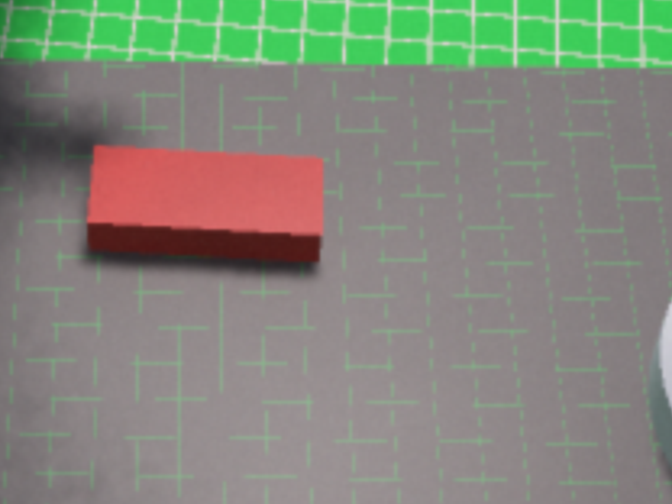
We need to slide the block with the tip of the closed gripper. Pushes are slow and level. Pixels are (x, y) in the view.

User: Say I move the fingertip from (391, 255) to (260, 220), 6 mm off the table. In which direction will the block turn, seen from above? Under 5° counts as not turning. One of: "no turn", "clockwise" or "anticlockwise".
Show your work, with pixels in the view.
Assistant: In the view, it goes mostly left.
The center of mass is at (206, 203).
The push's line passes through the center of mass.
Pushing left, through the center of mass, slides it with almost no turn.
Answer: no turn
